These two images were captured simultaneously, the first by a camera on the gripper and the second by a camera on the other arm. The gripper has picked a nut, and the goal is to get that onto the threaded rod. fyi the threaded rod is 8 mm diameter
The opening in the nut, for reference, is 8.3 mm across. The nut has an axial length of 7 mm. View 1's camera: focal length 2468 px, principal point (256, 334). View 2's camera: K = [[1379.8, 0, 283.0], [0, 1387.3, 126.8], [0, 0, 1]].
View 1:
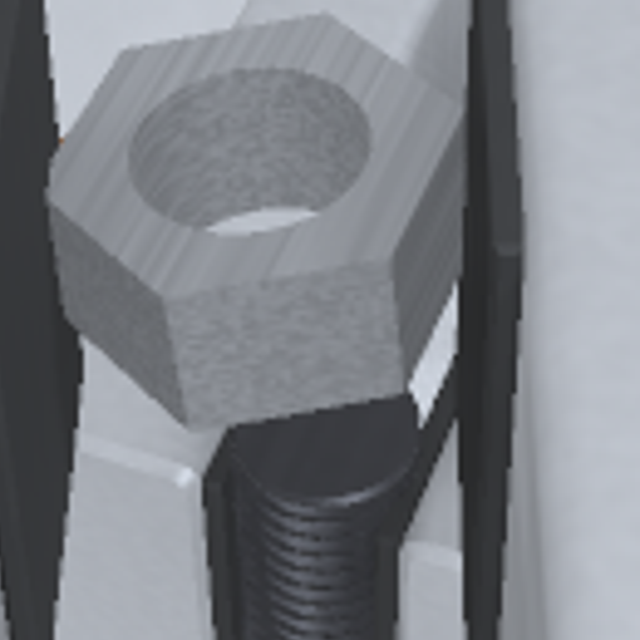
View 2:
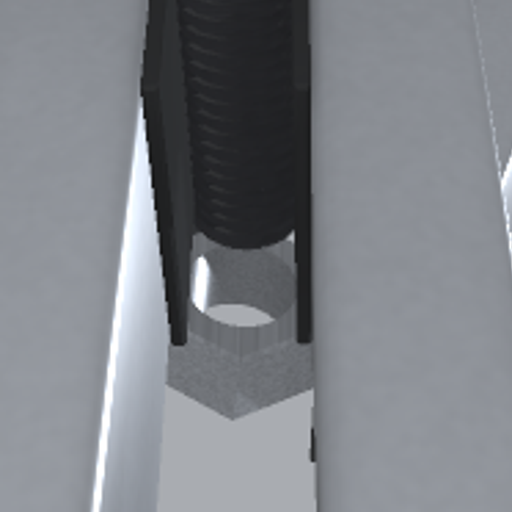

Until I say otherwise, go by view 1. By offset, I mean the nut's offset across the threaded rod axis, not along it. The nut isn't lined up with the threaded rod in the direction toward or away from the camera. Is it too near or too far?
Too near
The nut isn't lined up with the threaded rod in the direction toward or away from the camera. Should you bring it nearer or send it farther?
Farther
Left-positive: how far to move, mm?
-1.9 mm
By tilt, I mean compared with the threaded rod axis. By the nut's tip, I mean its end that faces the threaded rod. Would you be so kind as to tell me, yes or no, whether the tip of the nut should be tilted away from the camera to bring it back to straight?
Yes
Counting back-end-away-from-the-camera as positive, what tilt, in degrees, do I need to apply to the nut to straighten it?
-6 degrees
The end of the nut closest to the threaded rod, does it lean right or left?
It leans right.
